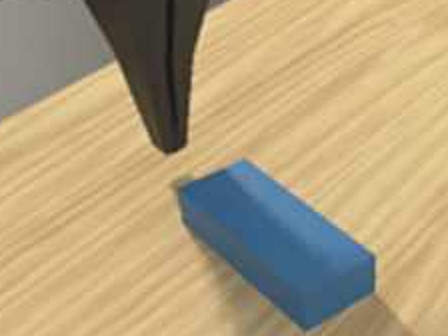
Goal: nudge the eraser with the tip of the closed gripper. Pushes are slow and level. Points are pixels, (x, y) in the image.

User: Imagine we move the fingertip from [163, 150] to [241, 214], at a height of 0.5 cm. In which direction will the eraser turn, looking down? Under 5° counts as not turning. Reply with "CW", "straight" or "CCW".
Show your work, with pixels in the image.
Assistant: In the image, it goes mostly right.
The center of mass is at [273, 238].
The push's line passes through the center of mass.
Pushing right, through the center of mass, slides it with almost no turn.
Answer: straight
